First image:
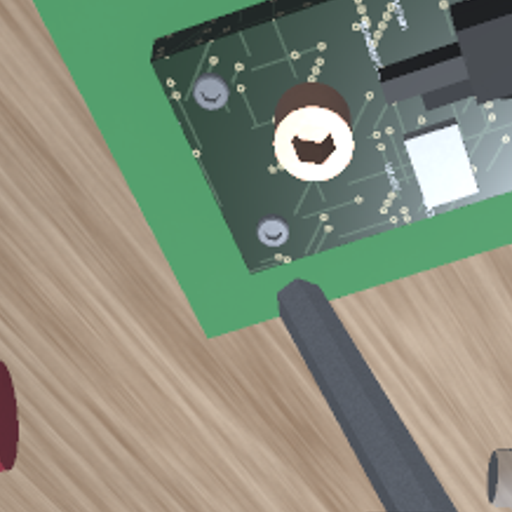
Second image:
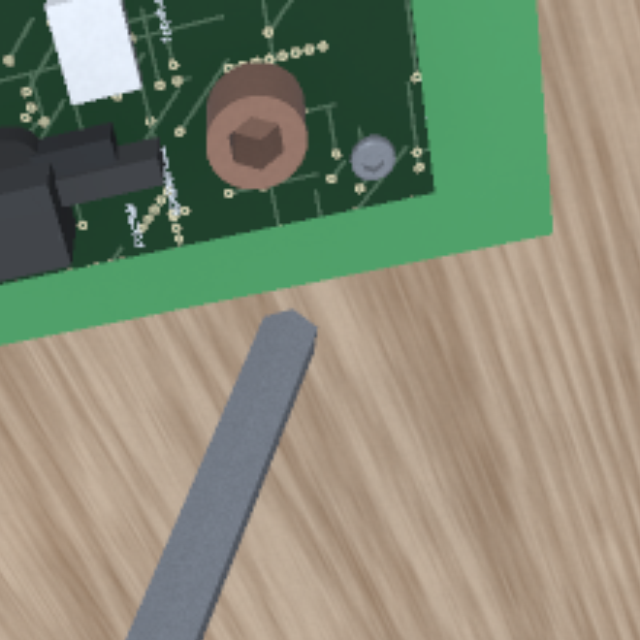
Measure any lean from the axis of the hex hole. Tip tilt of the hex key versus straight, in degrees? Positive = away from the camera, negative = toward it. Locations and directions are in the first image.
+5.0°

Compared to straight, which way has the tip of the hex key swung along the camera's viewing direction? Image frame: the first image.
Away from the camera

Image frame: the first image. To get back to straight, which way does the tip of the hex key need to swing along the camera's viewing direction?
Toward the camera

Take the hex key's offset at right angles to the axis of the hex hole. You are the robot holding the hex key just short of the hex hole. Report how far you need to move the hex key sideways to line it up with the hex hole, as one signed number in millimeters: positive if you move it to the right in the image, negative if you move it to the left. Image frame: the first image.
+2 mm

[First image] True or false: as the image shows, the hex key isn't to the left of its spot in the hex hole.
False

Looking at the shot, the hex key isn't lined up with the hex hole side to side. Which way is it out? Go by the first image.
Left

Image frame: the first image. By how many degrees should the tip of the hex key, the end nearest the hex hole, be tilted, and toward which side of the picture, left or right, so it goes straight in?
14.4° to the right

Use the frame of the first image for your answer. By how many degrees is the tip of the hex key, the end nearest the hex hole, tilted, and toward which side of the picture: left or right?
14.4° to the left

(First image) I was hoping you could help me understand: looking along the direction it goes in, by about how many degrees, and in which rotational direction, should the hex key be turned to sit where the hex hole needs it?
16.6° counterclockwise

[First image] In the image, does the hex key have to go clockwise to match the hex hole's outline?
No.

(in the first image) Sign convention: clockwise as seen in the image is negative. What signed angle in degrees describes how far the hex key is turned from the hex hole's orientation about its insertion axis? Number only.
-16.6

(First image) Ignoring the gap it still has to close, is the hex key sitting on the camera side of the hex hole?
No
